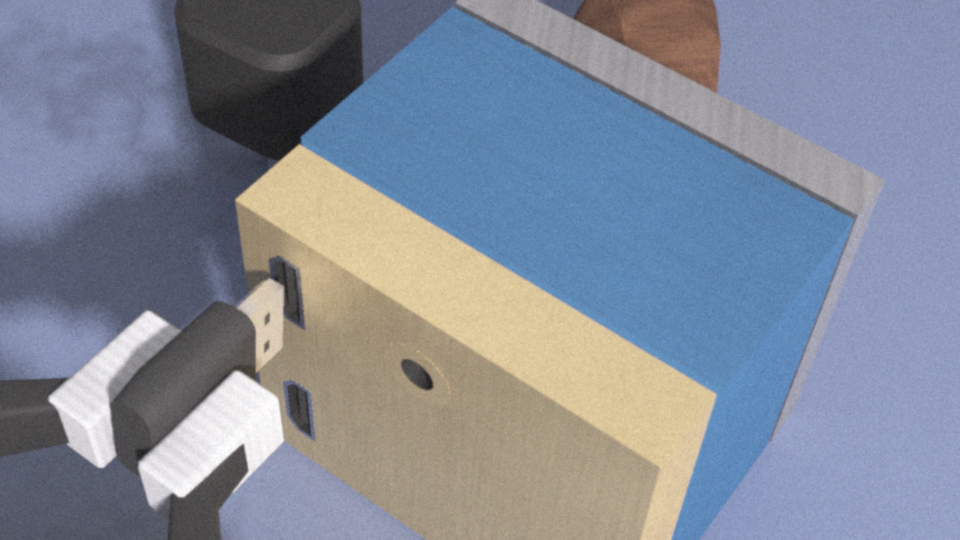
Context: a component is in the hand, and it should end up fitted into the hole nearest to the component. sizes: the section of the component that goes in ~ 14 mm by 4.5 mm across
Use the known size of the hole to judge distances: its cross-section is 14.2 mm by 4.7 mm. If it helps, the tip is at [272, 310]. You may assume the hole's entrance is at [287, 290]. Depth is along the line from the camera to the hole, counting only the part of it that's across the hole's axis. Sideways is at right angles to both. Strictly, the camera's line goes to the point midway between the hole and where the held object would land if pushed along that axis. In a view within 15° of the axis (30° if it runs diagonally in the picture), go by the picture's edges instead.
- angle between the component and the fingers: 9°
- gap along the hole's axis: 0.0027 m
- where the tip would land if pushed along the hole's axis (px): [284, 299]

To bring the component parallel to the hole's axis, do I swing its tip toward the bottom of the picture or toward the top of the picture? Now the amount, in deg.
0°

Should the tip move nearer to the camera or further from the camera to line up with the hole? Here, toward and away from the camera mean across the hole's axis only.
nearer

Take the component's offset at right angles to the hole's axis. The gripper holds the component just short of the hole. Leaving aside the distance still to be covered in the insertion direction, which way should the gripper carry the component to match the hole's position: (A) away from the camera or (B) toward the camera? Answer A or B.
B

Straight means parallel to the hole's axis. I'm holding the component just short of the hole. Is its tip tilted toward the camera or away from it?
Away from the camera.

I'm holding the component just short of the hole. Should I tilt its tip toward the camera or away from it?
Toward the camera.
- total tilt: 9°
